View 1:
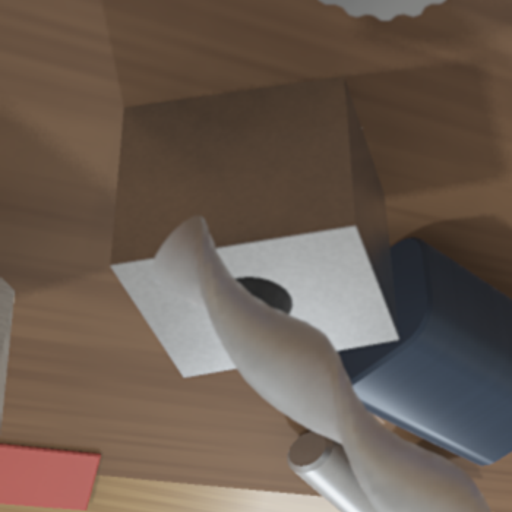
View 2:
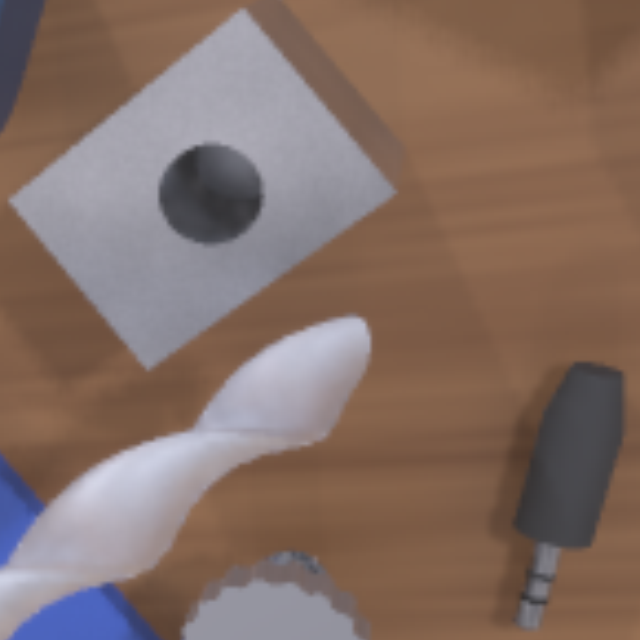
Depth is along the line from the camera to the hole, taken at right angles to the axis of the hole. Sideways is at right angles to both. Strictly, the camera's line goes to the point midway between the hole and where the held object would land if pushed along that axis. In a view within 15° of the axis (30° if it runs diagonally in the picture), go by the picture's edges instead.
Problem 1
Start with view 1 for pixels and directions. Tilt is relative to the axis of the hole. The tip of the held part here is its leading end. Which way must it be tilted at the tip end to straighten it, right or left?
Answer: right
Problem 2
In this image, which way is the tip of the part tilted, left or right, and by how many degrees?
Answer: Left, 33 degrees
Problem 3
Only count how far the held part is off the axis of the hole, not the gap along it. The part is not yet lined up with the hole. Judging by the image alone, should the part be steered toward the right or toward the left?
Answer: Toward the right
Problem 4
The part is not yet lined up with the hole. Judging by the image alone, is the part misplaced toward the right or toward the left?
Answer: Toward the left
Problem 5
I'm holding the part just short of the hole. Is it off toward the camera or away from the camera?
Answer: It's off toward the camera.
